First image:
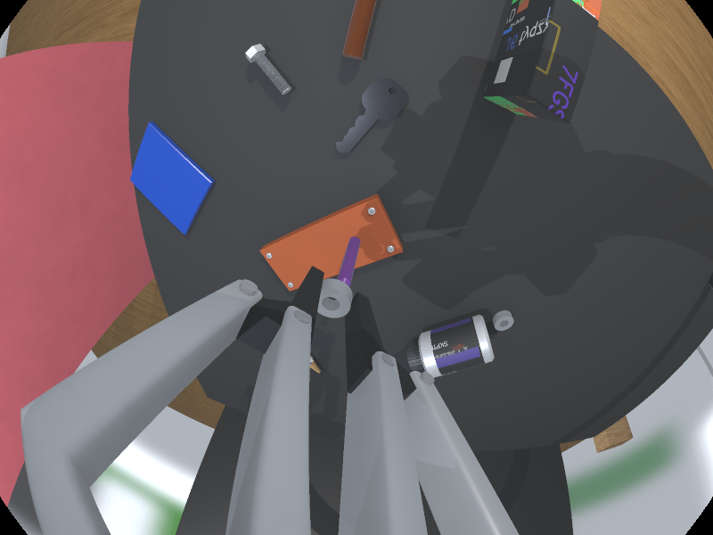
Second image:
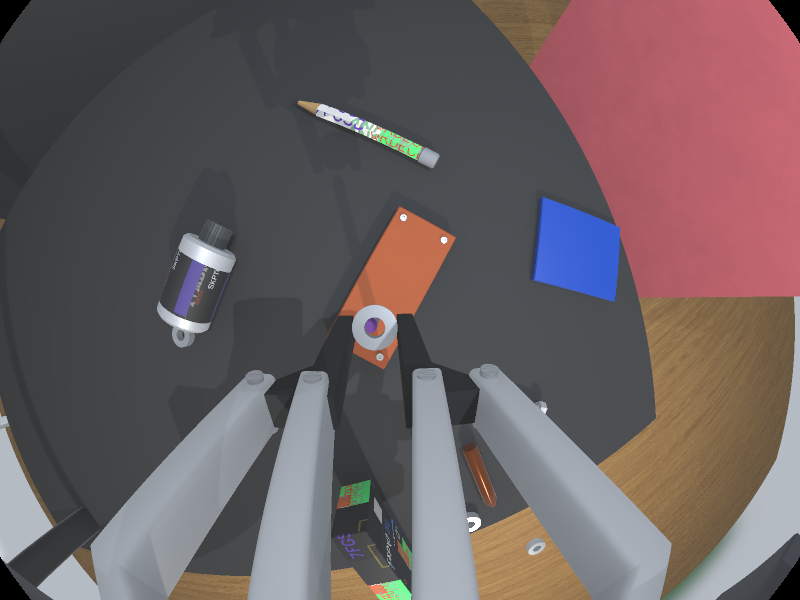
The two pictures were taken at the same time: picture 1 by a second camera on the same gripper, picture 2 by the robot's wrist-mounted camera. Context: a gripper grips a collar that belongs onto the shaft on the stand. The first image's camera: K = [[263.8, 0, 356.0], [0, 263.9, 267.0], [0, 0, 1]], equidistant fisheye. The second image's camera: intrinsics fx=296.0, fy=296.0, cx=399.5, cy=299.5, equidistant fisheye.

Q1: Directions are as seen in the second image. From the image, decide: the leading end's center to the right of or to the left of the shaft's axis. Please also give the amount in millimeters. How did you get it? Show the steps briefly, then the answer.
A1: Leading end at [375, 326], shaft at [369, 325]
Gap along the axis ≈ 7.3 mm
Pushed straight on, it lands at [376, 324]
Its miss has a component of 7.0 px to the right
Scale that way ≈ 2.48 px/mm
Offset = 7.0 / 2.48 = 2.8 mm
So: right, 2.8 mm
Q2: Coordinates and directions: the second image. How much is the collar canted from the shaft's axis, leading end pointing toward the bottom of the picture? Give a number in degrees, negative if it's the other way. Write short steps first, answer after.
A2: Leading end at [375, 326]
10 mm back along its center line: [374, 328]
If it were straight, that would be at [374, 328]
The difference has a component of 0.0 px toward the bottom of the picture
At about 2.89 px/mm, that's 0.0 / 2.89 = 0.0 mm
Its back end leans asin(0.0 / 10) = 0° that way
So: 0
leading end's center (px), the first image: [333, 293]
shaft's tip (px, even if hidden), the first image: [342, 285]
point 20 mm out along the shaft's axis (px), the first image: [334, 317]
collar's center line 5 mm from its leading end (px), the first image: [331, 301]
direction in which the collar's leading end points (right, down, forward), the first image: [0.13, -0.57, 0.82]
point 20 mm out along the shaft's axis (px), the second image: [365, 330]
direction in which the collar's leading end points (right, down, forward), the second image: [-0.04, 0.00, 1.00]
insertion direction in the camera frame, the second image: [-0.04, 0.00, 1.00]
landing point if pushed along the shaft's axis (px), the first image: [337, 282]
